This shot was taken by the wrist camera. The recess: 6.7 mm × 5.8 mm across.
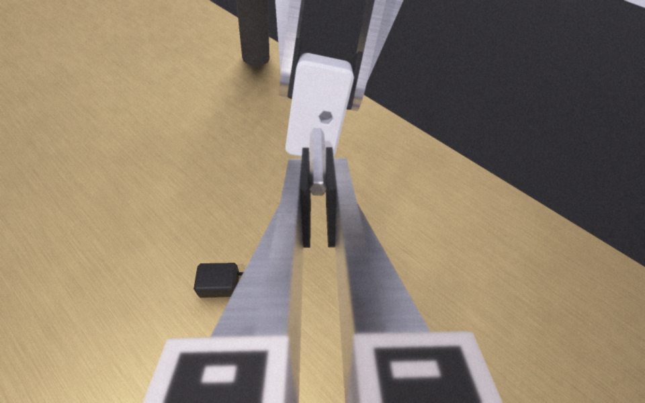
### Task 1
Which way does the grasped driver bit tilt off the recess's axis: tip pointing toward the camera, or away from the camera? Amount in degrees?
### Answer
0 deg
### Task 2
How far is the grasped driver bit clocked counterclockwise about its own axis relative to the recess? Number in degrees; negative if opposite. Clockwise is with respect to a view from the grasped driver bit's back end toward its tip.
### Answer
9
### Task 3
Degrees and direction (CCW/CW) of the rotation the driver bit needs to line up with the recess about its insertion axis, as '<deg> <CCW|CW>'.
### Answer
9 CW
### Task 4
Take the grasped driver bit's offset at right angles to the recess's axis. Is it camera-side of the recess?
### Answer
No.
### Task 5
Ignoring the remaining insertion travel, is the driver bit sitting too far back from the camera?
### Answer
Yes.
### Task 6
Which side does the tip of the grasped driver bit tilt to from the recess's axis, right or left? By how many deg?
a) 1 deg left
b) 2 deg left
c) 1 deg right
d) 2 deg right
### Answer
b
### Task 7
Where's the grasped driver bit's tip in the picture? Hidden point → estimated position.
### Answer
(317, 133)
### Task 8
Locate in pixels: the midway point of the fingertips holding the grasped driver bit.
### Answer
(317, 176)
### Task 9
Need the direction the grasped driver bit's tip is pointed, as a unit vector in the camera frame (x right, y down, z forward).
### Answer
[-0.02, -0.60, 0.80]
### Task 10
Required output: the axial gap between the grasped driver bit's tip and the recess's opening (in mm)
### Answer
9.6 mm
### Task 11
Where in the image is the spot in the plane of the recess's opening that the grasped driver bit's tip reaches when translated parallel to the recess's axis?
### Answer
(317, 124)
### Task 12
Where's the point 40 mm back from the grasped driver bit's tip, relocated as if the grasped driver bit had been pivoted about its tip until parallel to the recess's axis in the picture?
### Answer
(313, 183)
